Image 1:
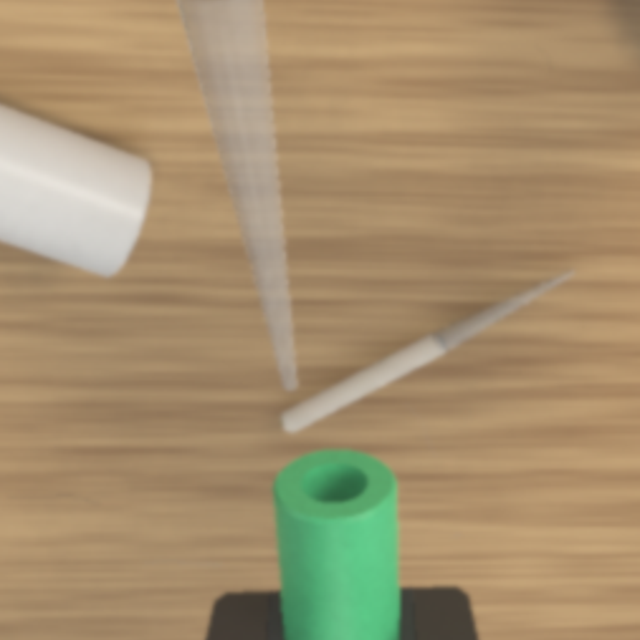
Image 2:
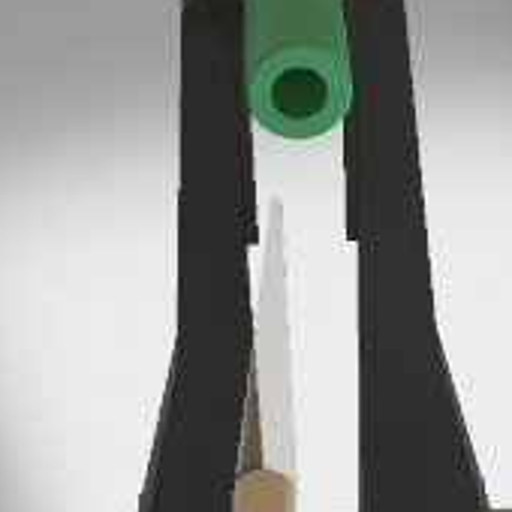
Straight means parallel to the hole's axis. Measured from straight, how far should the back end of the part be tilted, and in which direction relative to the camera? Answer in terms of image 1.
11.0°, away from the camera
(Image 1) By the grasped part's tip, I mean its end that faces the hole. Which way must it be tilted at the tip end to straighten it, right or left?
left
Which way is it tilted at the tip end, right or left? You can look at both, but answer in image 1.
right
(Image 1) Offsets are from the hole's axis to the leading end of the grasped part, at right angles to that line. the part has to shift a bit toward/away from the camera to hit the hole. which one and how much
away, 5 mm
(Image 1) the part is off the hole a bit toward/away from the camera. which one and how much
toward, 5 mm
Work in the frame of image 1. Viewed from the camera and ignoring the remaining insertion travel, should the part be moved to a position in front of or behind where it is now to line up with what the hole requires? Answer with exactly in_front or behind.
behind
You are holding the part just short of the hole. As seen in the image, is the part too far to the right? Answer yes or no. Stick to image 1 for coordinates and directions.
No
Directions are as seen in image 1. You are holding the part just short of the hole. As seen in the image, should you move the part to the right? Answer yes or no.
Yes
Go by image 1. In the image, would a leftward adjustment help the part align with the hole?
No
